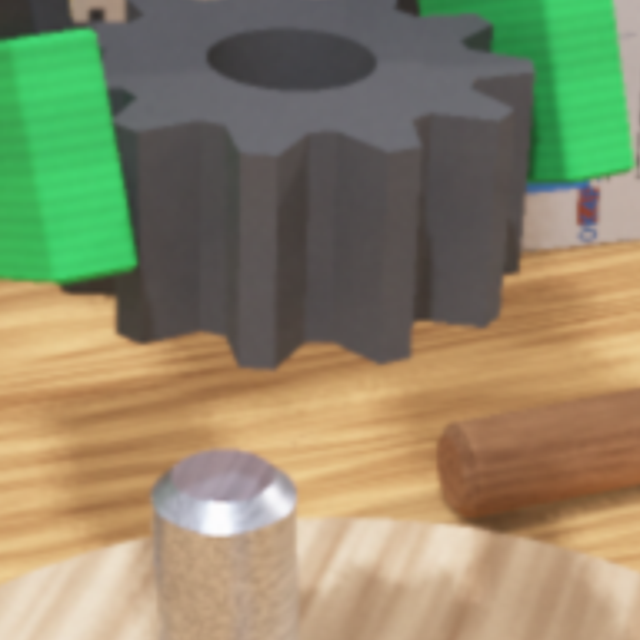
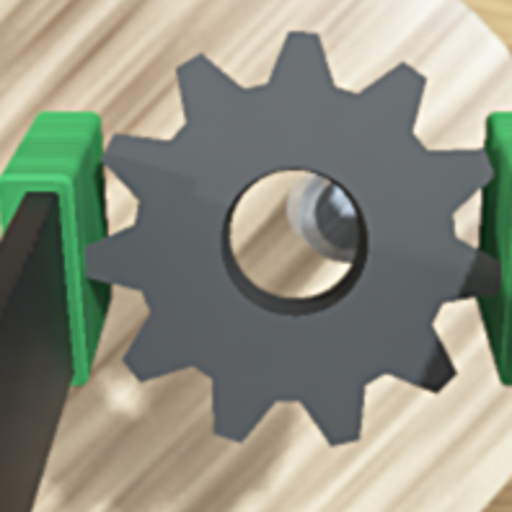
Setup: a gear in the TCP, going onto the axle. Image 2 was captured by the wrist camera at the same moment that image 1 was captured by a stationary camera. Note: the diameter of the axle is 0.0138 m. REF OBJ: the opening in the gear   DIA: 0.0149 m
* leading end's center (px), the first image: [288, 261]
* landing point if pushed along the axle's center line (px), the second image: [289, 229]
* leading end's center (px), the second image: [294, 234]
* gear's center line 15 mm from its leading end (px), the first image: [290, 107]
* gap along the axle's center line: 19.6 mm

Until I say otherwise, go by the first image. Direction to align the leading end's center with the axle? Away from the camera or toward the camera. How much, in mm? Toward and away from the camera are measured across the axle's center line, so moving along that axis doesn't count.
toward, 5.6 mm

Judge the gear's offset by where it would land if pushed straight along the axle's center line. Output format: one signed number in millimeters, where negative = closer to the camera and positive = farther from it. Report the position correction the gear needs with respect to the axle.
-5.6
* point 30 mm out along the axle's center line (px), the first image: [214, 184]
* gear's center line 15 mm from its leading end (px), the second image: [294, 240]
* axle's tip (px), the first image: [223, 475]
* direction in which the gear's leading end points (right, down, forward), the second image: [0.00, 0.08, 1.00]

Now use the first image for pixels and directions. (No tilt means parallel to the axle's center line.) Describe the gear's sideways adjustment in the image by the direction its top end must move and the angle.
Left, 2°

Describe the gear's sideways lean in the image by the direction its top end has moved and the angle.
Right, 2°
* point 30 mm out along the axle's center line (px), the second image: [373, 217]
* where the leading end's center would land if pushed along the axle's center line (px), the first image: [290, 444]
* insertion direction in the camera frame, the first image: [-0.04, 0.81, 0.58]

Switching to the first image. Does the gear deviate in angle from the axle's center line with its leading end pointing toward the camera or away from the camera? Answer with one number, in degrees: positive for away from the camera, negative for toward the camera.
-1

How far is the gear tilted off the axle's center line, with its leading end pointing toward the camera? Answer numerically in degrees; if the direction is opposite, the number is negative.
1
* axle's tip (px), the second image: [350, 213]

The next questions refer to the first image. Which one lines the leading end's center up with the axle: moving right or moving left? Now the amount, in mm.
left, 6.4 mm

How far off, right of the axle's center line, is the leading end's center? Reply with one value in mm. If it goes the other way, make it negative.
6.4
